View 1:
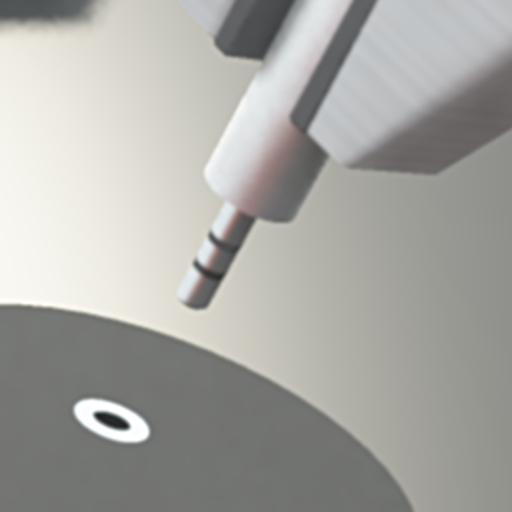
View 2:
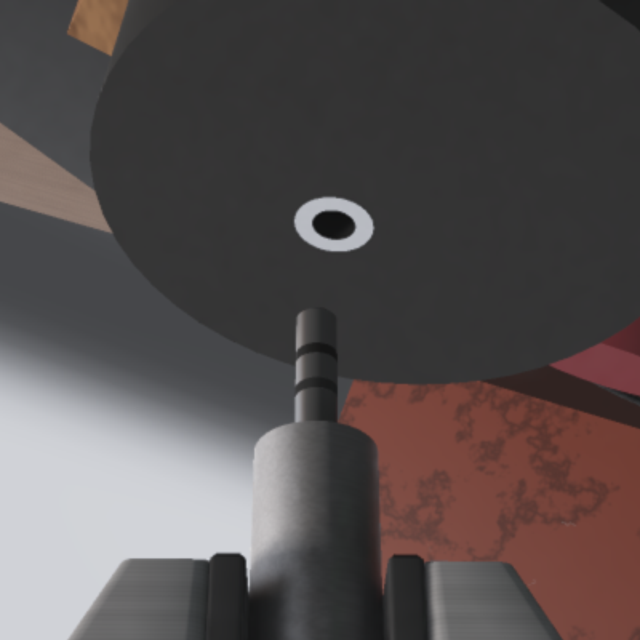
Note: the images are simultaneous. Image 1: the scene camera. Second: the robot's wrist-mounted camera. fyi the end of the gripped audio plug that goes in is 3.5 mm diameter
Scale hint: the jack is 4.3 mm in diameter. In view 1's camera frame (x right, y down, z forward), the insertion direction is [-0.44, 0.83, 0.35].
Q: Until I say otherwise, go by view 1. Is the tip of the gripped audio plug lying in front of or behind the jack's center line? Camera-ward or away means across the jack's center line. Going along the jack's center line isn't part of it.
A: behind

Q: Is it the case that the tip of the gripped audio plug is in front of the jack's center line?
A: no

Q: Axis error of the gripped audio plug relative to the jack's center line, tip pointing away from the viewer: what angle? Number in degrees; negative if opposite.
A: 4

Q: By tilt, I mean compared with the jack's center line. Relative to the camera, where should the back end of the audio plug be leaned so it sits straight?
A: Away from the camera
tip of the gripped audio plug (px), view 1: [190, 303]
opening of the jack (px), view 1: [111, 421]
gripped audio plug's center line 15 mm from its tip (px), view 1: [255, 185]
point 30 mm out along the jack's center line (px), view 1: [215, 167]
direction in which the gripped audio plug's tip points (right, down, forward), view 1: [-0.53, 0.76, 0.38]
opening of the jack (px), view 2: [333, 224]
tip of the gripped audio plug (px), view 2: [316, 315]
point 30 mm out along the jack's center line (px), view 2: [293, 497]
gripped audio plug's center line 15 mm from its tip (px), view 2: [316, 464]
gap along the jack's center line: 14.3 mm
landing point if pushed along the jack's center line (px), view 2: [334, 194]
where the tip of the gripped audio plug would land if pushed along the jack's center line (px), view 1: [142, 419]
